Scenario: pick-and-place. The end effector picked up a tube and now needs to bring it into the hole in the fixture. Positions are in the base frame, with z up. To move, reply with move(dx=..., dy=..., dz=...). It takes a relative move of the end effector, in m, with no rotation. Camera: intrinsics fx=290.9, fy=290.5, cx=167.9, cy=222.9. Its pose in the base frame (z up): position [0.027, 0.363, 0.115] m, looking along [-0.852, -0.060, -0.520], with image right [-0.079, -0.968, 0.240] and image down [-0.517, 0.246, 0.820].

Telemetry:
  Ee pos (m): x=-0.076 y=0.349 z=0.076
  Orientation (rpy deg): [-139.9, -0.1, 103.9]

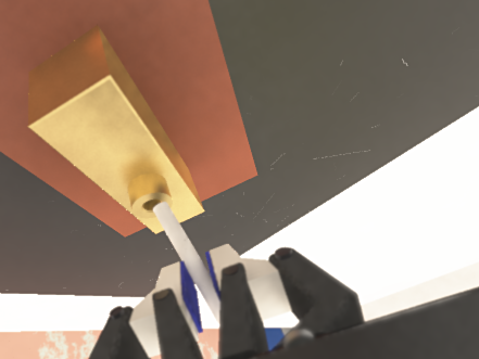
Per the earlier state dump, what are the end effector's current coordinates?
x=-0.076 y=0.349 z=0.076
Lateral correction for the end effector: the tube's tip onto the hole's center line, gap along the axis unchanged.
move(dx=-0.002, dy=0.003, dz=0.000)
